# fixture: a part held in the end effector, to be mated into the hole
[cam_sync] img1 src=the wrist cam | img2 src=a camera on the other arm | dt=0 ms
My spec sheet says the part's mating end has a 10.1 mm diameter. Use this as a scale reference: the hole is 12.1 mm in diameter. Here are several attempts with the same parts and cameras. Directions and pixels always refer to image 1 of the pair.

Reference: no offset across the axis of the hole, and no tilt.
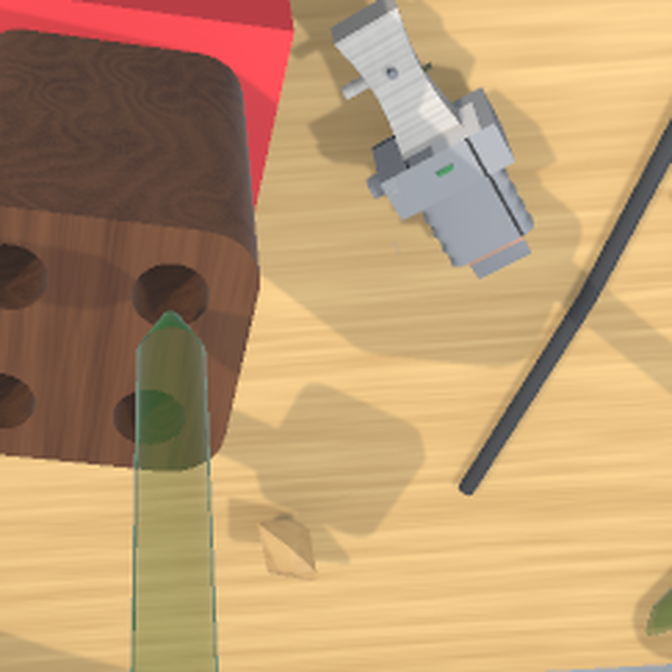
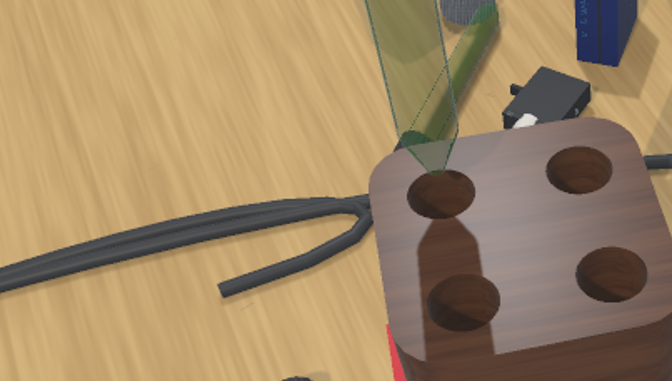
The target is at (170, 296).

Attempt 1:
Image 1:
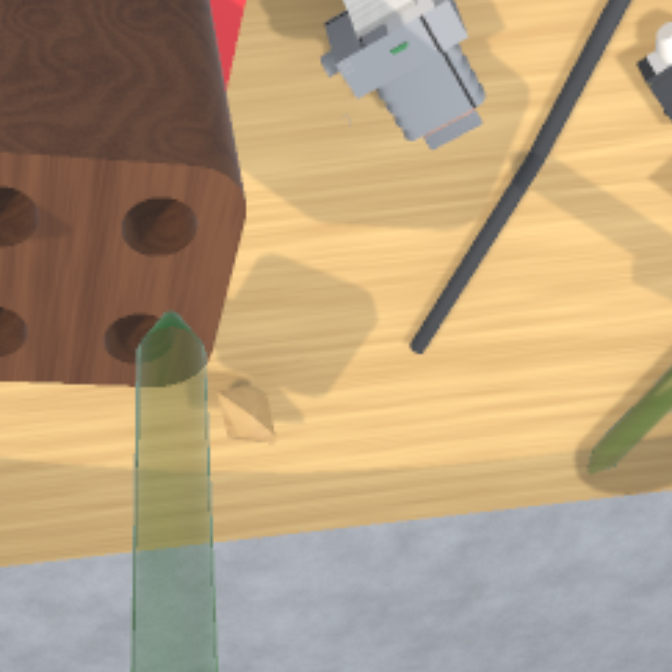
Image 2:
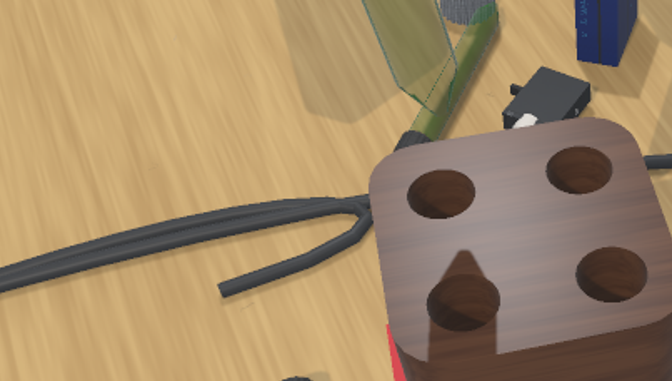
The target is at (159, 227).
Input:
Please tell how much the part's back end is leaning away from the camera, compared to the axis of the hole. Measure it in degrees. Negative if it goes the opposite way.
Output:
-8
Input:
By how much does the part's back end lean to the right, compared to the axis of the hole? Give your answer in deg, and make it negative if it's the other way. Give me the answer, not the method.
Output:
-4

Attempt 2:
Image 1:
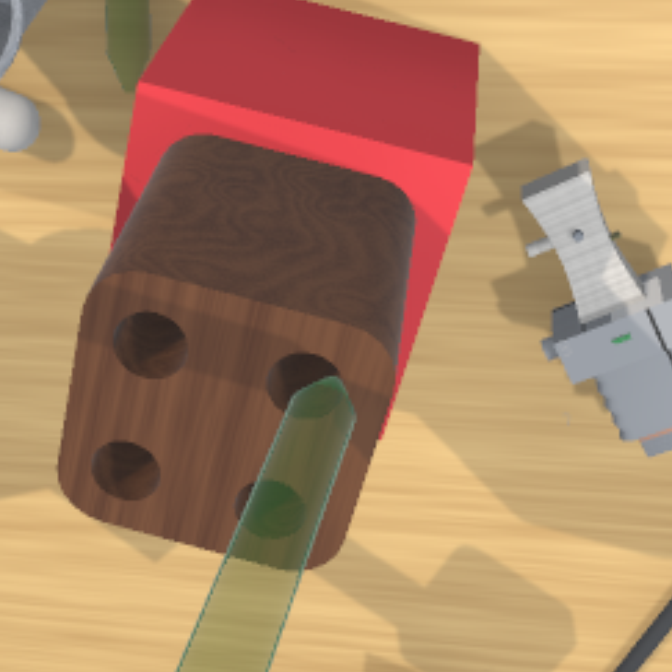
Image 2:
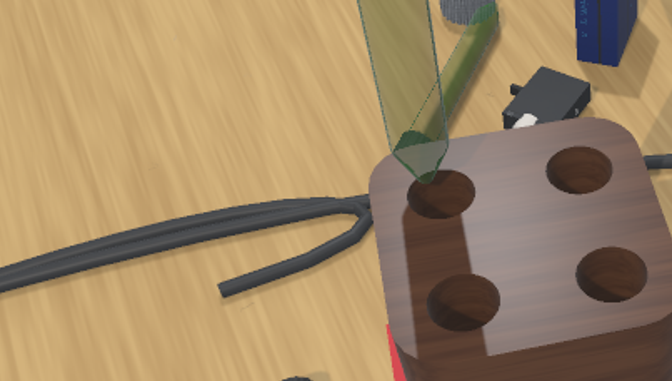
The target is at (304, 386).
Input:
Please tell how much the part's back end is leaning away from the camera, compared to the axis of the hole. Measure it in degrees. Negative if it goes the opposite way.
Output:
1
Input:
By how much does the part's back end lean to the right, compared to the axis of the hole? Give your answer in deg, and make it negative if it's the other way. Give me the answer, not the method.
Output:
-5

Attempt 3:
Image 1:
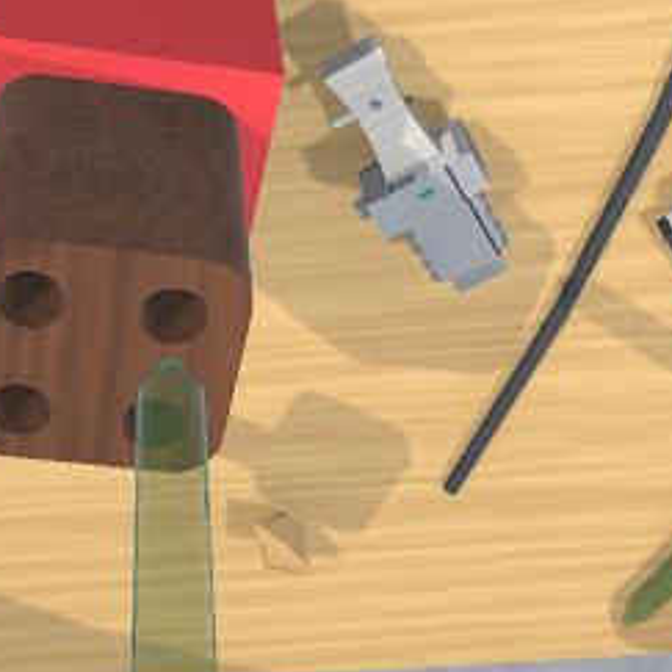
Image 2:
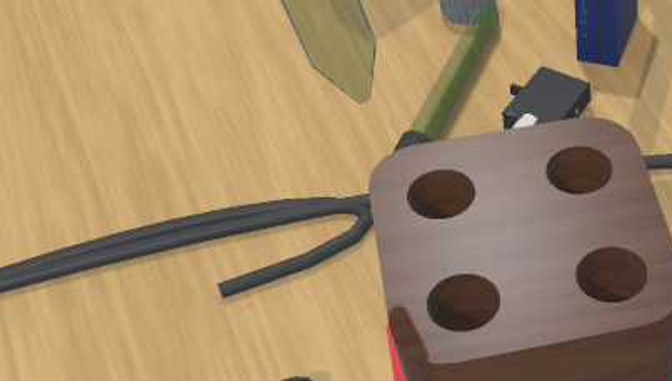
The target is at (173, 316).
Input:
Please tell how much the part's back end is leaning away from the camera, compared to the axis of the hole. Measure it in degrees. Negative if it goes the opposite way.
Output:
-7
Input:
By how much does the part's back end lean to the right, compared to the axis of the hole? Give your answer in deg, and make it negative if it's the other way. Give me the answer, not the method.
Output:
0

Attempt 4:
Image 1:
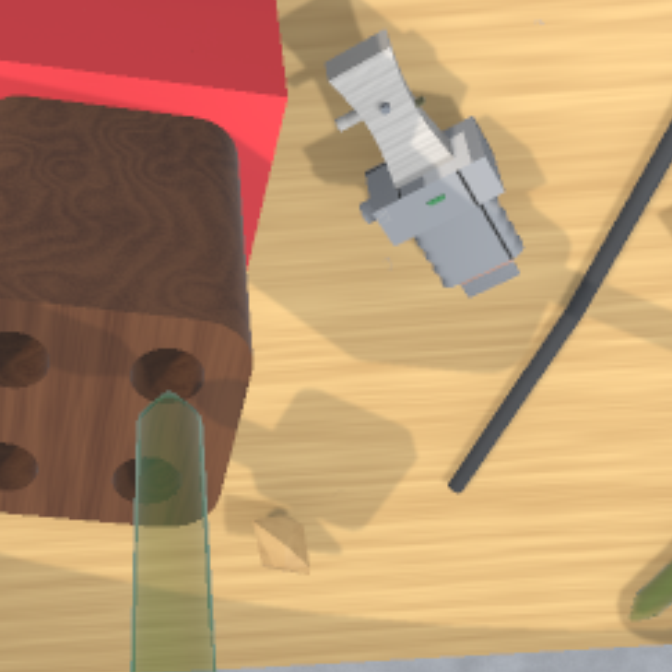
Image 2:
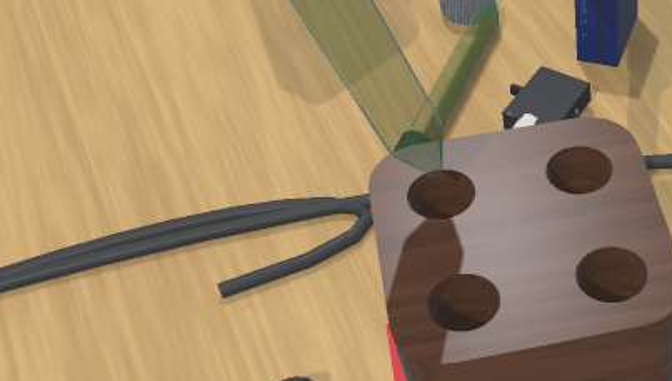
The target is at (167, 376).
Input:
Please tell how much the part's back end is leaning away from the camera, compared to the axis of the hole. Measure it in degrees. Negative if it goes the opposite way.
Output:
-15
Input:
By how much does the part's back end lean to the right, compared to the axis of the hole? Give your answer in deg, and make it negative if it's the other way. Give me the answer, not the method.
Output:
0

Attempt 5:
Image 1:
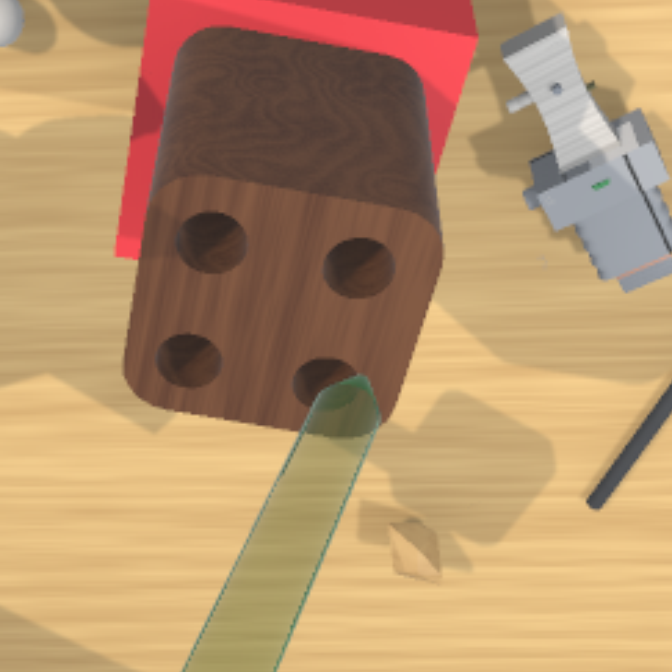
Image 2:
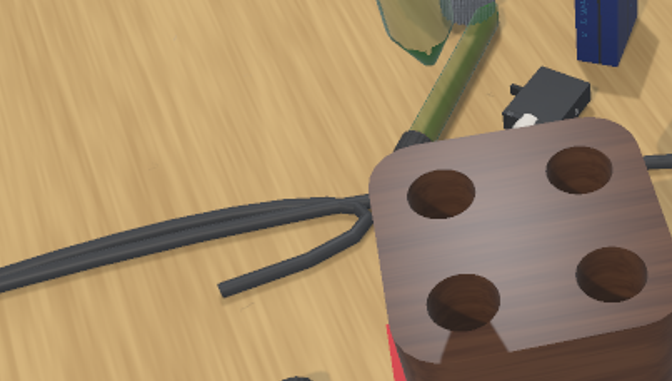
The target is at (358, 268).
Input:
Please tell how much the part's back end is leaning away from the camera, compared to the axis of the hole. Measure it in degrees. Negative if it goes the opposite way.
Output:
-7
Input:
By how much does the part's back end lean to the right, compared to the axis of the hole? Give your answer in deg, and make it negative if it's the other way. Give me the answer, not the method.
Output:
-14
